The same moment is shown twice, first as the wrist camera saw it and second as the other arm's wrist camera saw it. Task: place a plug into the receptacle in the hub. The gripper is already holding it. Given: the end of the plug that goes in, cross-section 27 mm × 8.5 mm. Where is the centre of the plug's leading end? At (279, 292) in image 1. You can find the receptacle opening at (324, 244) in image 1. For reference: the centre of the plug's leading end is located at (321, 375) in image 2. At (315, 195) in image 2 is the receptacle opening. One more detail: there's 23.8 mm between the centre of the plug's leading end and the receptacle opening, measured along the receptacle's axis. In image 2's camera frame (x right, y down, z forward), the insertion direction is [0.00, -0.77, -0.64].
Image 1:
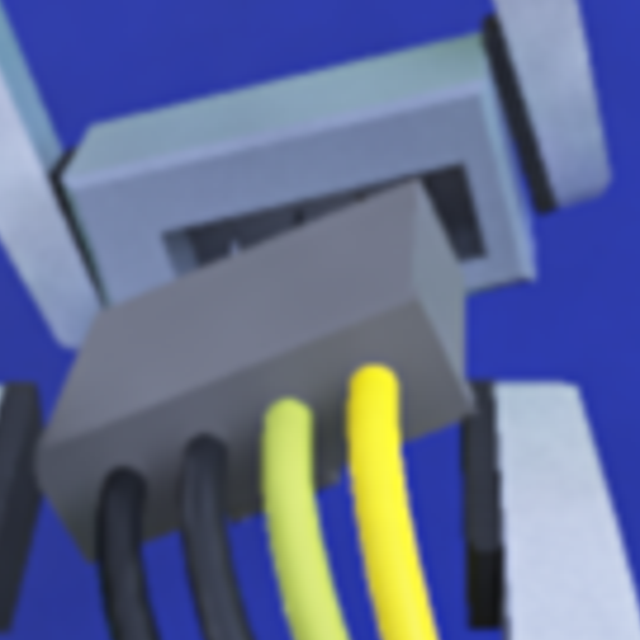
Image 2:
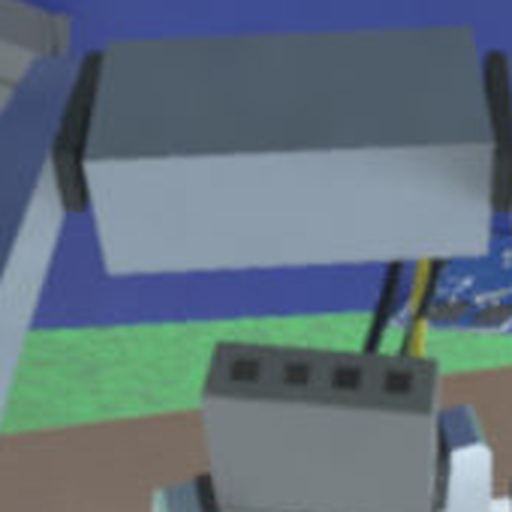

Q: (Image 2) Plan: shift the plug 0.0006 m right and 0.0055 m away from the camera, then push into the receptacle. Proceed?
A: Not yet. Roll the plug 10° clockwise, as seen from its rear end. Then make that move, and guide it straight in.
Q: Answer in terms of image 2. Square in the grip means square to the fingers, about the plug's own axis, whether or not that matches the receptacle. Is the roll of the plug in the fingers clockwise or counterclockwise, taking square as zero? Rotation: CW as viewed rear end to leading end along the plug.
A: Counterclockwise
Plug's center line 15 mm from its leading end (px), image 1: (260, 375)
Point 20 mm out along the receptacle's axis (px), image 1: (308, 335)
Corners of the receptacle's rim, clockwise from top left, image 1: (159, 232), (464, 161), (488, 256), (190, 323)
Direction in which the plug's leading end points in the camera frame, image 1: [0.01, -0.48, 0.88]
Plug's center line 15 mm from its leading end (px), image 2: (326, 451)
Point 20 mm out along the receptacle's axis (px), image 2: (322, 317)
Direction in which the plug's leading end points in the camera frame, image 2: [0.00, -0.77, -0.64]
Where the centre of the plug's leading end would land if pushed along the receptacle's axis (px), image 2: (312, 231)
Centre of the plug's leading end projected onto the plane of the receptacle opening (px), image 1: (302, 187)
